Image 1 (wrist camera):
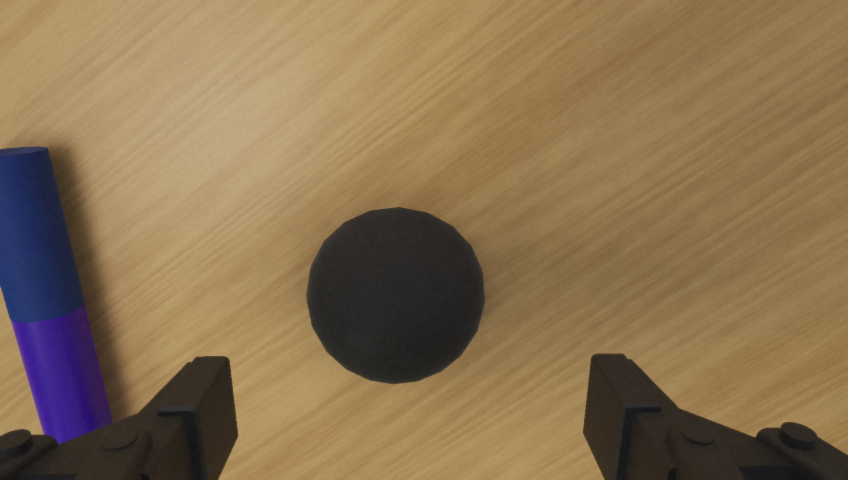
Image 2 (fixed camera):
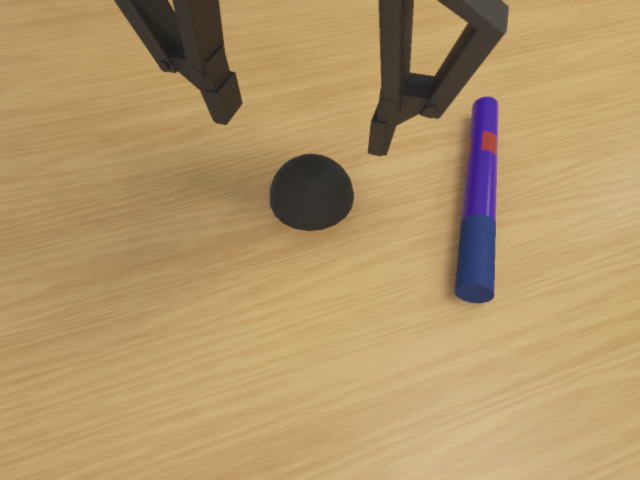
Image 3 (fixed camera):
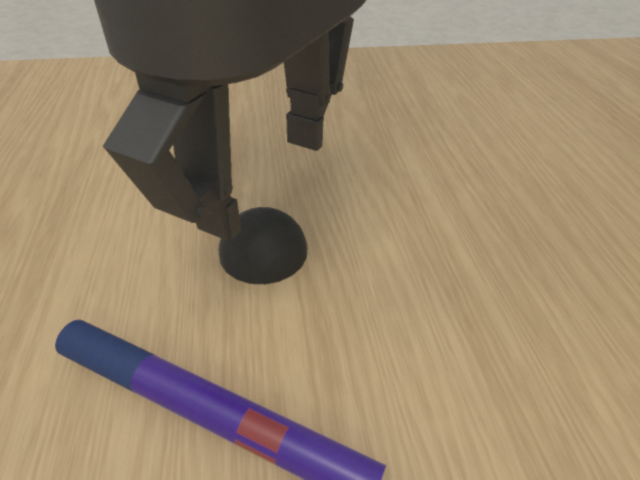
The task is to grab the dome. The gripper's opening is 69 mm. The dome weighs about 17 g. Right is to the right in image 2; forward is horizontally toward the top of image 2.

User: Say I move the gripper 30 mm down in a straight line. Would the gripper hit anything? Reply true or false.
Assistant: false
